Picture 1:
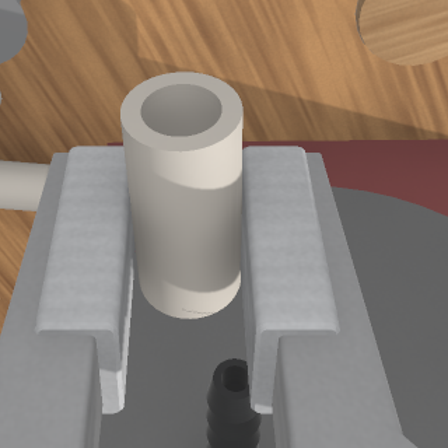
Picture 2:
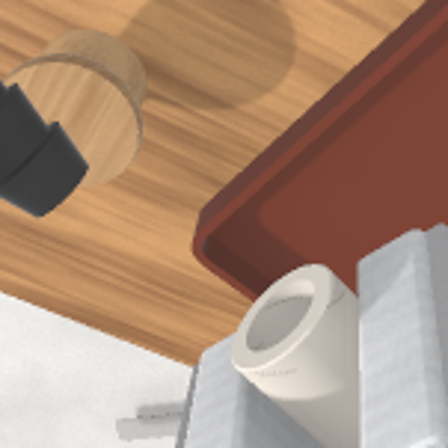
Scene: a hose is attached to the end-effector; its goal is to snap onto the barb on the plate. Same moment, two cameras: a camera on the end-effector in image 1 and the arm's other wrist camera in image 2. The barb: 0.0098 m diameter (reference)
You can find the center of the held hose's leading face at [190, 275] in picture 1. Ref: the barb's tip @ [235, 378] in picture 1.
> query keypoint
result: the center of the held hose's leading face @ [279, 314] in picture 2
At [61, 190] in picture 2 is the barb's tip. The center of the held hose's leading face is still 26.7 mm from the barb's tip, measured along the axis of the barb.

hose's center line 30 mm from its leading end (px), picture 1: [182, 125]
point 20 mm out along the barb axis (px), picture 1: [238, 302]
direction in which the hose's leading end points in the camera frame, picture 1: [0.04, 0.81, 0.59]
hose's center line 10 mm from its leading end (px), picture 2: [335, 367]
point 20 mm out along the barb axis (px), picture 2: [192, 307]
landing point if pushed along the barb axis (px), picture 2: [111, 154]
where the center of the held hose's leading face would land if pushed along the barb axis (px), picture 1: [191, 380]

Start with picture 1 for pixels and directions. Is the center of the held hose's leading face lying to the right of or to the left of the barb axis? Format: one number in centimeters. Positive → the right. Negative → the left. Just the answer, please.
-0.7

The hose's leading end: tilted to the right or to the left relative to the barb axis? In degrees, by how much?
right, 1°

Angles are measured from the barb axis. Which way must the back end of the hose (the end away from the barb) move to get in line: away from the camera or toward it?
Away from the camera

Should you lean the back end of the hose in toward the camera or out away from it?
away

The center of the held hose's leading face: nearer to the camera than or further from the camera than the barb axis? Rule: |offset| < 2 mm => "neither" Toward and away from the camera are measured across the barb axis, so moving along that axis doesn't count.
neither

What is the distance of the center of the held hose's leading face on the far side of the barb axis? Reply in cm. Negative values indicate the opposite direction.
-0.1

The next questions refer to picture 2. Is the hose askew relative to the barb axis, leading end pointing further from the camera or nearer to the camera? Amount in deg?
further, 2°

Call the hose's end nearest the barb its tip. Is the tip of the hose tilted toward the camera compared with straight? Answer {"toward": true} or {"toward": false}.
{"toward": false}
